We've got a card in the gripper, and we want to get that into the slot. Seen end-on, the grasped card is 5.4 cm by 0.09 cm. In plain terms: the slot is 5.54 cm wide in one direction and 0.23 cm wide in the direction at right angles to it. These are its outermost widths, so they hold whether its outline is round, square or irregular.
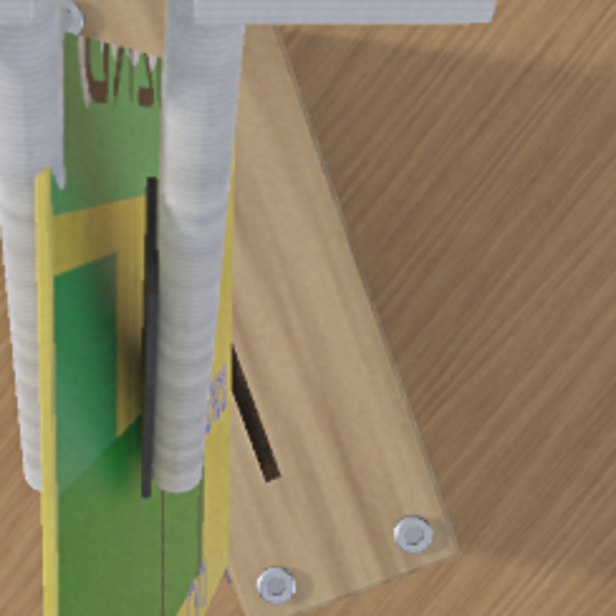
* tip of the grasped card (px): (228, 330)
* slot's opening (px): (201, 284)
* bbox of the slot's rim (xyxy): [116, 75, 281, 482]
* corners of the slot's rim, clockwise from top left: (116, 82), (133, 75), (281, 476), (265, 482)
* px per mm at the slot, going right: 7.6
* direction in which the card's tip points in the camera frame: [0.19, -0.28, 0.94]

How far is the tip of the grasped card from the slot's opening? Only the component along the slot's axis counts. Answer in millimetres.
Can't tell exactly when looking along the axis: probably 27 to 48 mm. A side view would settle it.
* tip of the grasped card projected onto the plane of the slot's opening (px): (216, 318)

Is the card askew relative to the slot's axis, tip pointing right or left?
right

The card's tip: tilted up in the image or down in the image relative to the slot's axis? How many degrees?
4° up

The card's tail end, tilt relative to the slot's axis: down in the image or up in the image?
down

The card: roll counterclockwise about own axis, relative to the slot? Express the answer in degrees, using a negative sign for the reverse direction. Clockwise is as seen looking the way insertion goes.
-21

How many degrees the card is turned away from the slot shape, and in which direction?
21° clockwise

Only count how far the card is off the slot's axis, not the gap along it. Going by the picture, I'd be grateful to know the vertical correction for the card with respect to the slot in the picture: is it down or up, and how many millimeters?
Up, 4.4 mm

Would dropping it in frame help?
No
